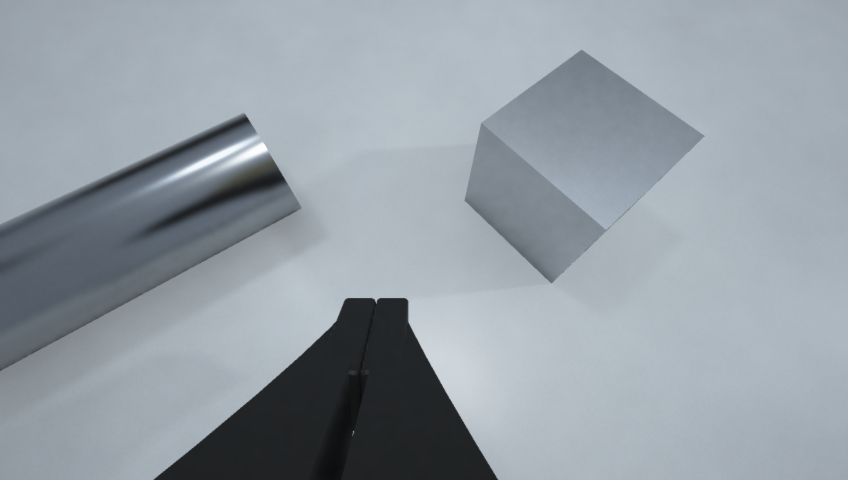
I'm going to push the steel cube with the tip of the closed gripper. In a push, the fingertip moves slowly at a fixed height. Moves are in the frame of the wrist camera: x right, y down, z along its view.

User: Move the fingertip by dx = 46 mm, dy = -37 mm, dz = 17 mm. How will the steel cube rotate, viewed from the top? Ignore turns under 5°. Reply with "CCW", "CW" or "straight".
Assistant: straight

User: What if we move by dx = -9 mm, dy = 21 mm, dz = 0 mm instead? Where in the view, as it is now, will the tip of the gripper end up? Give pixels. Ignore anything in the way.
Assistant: (341, 409)

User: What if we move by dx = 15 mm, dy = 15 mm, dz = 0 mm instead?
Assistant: (441, 381)
